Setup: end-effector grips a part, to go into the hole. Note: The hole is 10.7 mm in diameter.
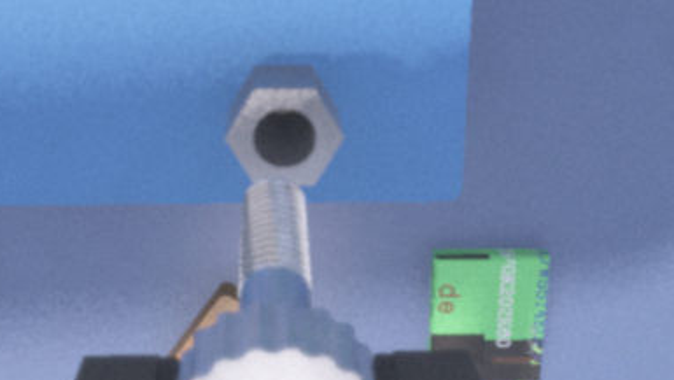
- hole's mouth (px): [284, 138]
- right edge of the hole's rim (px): [316, 137]
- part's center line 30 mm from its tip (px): [275, 343]
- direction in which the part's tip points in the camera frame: [0.00, -0.40, 0.92]
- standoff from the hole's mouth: 11.1 mm
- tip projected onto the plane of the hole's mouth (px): [273, 170]
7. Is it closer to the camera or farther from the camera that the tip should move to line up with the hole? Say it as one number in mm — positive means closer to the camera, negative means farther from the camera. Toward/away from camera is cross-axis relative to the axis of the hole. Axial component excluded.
+5.8
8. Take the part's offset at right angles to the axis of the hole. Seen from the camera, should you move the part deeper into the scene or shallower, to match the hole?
Shallower
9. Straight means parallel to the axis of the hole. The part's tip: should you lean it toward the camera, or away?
away
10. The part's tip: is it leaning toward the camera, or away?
toward
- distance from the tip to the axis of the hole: 6.2 mm
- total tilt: 8.9°
